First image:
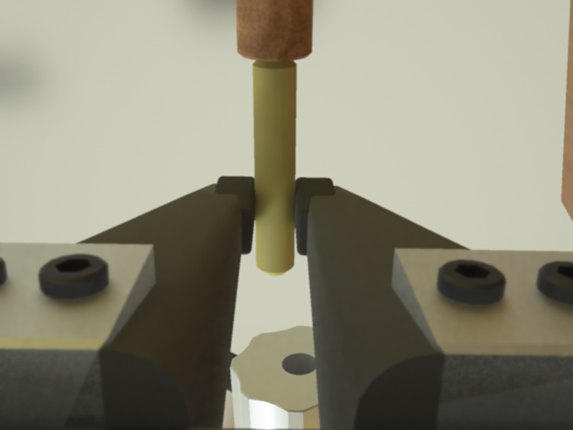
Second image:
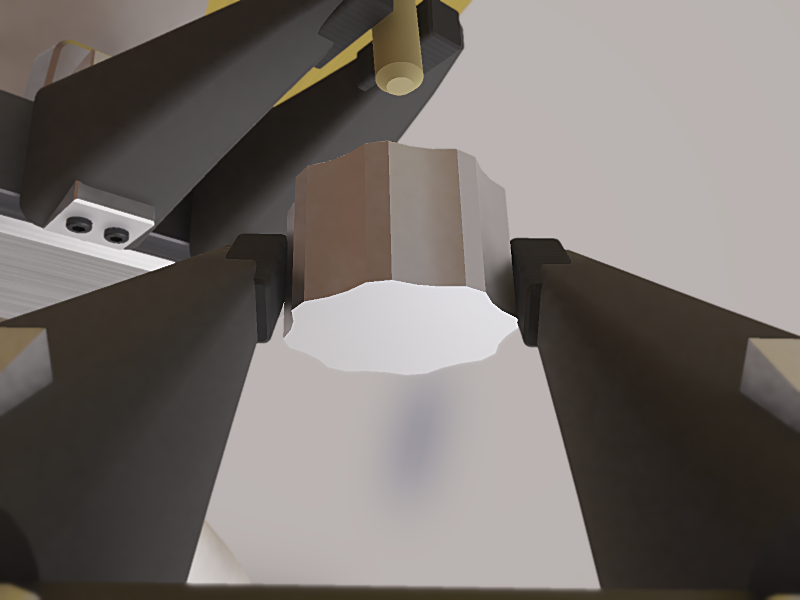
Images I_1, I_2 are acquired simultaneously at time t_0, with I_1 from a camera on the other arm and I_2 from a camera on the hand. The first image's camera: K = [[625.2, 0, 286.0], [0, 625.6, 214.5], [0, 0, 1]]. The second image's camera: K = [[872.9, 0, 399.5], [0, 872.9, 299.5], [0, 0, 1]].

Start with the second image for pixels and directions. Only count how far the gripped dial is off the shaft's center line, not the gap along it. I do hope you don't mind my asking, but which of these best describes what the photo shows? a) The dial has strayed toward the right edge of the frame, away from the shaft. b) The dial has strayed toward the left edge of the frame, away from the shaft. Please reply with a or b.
b

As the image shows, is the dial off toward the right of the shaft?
No

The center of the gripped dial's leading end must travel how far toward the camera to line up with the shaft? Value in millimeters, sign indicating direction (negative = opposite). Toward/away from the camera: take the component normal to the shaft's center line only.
-6

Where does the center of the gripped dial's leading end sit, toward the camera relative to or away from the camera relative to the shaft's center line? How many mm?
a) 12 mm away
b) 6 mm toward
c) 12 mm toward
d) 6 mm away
b

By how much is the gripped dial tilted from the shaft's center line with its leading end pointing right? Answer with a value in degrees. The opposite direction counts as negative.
2.6
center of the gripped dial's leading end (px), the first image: (299, 363)
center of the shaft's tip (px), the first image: (275, 270)
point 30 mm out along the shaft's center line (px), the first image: (275, 385)
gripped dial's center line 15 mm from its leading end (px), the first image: (300, 415)
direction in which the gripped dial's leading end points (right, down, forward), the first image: [-0.03, -0.92, -0.40]
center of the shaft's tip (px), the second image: (400, 86)
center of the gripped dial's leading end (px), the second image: (396, 204)
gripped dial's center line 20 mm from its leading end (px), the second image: (399, 331)
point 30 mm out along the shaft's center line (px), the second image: (414, 246)
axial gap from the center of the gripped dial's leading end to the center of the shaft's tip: 26 mm
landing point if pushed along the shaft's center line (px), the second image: (384, 64)
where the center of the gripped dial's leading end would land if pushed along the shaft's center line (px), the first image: (301, 264)
